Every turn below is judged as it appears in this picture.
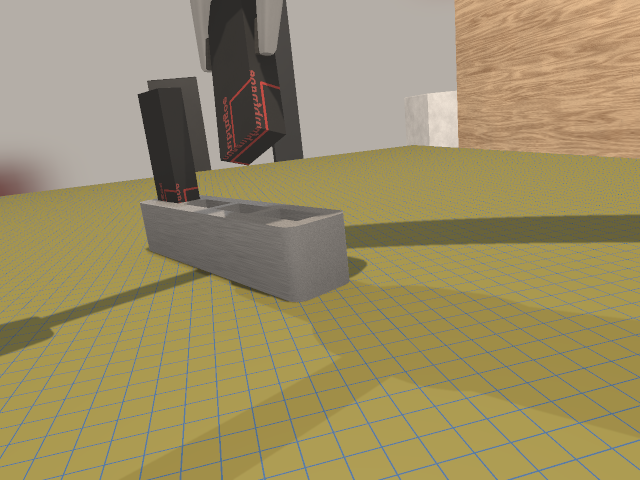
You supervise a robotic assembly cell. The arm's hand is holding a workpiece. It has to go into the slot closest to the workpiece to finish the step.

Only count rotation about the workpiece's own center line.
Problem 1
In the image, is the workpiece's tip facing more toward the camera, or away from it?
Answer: toward
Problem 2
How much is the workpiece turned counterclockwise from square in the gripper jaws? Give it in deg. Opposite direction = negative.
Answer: 3.9
